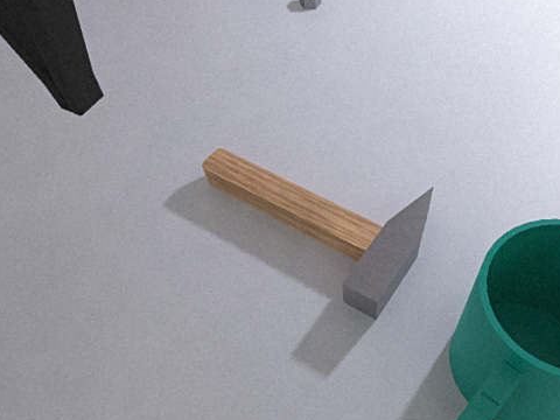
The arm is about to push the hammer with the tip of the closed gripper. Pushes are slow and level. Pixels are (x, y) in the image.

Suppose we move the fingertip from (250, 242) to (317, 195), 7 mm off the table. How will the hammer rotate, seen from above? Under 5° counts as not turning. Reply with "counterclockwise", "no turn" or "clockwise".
clockwise
